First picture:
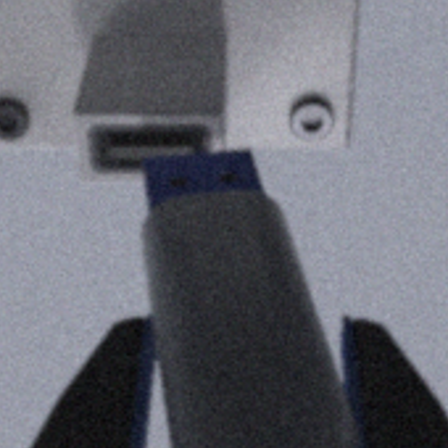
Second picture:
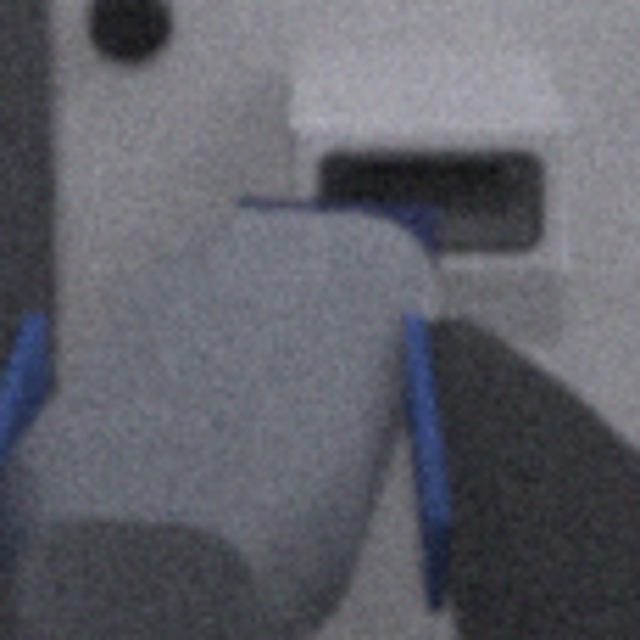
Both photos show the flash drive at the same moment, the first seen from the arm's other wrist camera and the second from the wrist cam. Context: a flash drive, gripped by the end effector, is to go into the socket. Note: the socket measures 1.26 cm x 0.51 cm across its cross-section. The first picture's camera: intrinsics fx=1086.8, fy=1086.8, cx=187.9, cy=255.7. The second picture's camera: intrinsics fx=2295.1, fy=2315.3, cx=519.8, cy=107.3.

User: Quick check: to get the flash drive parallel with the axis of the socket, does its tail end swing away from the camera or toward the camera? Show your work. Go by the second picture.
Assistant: Tip at (338, 237)
30 mm back along its center line: (235, 421)
If it were straight, that would be at (346, 434)
The difference has a component of 22.1 px toward the camera
At about 20.38 px/mm, that's 22.1 / 20.38 = 1.1 mm
Its tail end leans asin(1.1 / 30) = 2° that way, so its tip points away from the camera
Final answer: Away
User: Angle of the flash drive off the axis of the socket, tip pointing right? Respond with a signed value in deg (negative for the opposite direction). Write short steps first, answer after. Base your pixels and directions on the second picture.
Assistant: Tip at (338, 237)
30 mm back along its center line: (235, 421)
If it were straight, that would be at (346, 434)
The difference has a component of 108.5 px left
At about 21.73 px/mm, that's 108.5 / 21.73 = 5.0 mm
Its tail end leans asin(5.0 / 30) = 10° that way, so its tip points right
Final answer: 10
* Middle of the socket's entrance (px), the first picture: (150, 149)
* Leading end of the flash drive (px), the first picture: (197, 168)
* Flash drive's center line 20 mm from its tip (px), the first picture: (224, 280)
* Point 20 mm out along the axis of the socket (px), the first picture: (134, 252)
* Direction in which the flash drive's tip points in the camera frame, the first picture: [-0.12, -0.60, 0.79]
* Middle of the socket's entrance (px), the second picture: (430, 201)
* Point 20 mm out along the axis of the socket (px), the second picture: (449, 311)
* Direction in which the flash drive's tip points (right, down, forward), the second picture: [0.08, -0.23, 0.97]
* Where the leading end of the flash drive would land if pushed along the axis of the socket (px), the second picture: (337, 211)
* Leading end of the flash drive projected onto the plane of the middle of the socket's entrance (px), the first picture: (199, 144)
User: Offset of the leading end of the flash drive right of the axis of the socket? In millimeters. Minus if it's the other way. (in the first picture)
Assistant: 5.5
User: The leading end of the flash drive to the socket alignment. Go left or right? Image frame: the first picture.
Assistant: Left
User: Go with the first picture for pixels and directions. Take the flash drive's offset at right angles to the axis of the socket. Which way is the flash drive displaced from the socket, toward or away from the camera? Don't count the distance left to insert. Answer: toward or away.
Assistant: toward
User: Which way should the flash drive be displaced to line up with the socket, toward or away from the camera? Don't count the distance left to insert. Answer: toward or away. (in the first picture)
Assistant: away
